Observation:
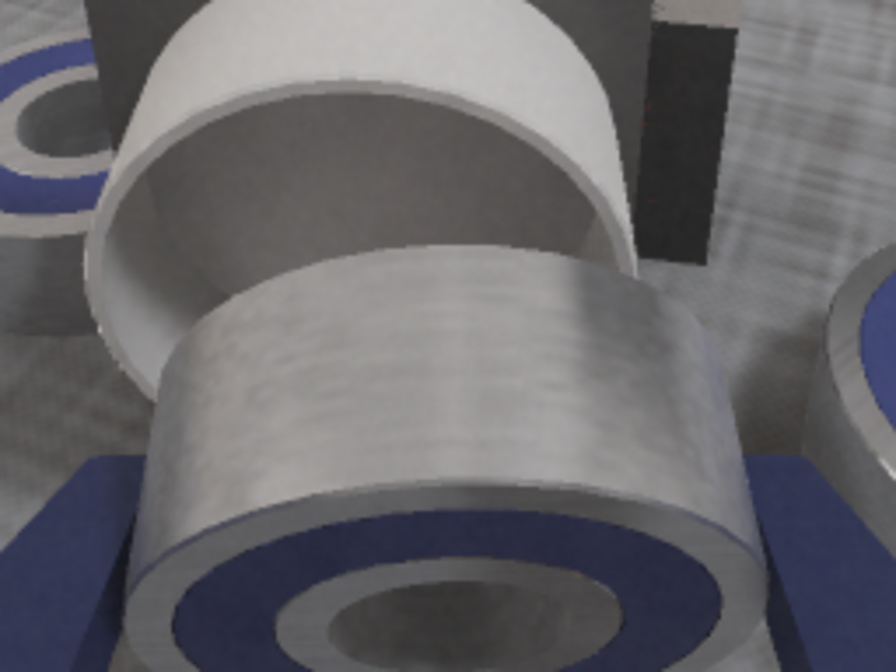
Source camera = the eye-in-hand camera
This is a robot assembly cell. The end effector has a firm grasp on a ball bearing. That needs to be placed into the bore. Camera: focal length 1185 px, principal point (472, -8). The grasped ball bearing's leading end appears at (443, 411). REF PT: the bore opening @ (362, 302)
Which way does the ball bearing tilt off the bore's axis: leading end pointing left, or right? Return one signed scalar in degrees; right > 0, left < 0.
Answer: -3.4

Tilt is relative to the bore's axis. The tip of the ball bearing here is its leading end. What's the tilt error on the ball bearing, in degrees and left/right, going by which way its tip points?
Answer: 3.4° left

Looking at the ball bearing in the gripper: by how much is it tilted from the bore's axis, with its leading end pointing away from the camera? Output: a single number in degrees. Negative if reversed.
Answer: -11.3

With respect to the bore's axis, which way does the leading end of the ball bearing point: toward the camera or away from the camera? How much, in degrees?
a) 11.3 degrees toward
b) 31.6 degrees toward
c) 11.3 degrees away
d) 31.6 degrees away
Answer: a

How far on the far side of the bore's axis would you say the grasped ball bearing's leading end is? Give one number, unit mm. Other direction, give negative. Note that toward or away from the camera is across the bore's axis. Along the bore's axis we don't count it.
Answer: 0.2

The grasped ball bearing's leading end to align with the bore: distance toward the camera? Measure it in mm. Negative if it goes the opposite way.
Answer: 0.2

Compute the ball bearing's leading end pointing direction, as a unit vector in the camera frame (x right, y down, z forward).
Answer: [-0.04, -0.67, 0.74]

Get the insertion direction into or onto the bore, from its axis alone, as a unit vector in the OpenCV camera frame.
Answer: [0.00, -0.51, 0.86]

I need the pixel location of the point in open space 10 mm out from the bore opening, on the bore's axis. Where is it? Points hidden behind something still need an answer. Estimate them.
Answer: (352, 390)

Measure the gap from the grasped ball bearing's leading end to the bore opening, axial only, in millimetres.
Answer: 11.4 mm

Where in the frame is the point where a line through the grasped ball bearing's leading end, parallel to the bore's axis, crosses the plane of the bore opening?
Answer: (446, 308)

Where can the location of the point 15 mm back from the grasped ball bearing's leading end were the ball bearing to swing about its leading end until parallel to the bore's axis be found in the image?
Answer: (439, 582)
